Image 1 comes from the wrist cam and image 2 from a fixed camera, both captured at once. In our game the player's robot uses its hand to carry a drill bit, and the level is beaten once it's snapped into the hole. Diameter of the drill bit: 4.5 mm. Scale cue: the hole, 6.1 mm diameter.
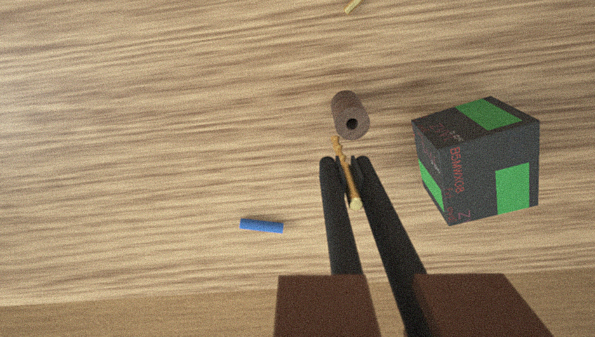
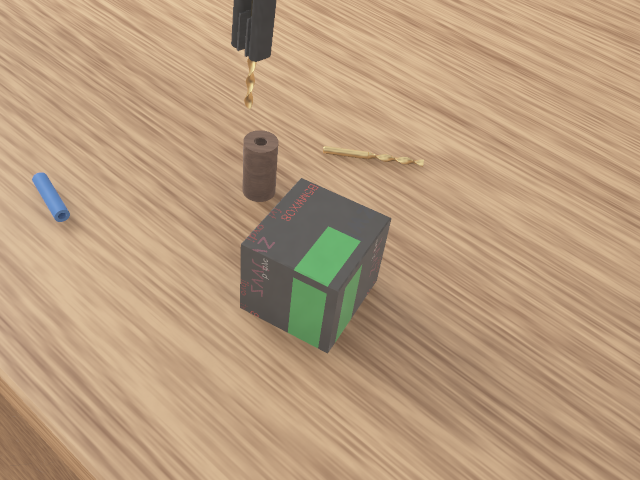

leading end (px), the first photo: [335, 137]
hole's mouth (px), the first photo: [352, 124]
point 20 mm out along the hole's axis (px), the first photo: [358, 139]
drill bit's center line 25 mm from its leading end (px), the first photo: [342, 159]
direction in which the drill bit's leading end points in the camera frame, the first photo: [0.01, -0.43, 0.90]
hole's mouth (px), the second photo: [260, 141]
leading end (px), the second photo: [248, 106]
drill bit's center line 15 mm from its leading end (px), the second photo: [250, 80]
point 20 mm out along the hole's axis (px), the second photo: [262, 108]
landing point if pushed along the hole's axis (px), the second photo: [247, 131]
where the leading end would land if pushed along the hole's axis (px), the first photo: [332, 125]
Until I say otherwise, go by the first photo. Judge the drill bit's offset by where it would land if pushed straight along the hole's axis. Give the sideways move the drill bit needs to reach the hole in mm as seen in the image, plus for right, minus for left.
+9.7 mm
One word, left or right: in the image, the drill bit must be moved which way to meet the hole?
right
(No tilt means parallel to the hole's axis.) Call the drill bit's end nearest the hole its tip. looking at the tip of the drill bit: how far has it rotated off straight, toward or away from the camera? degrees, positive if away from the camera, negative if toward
+2°
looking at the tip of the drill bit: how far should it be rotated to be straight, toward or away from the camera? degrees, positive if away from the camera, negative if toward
-2°
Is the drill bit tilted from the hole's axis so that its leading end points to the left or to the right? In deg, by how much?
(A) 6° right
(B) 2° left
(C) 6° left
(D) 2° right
B
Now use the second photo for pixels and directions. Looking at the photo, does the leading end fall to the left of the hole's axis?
yes
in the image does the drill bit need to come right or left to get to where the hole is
right
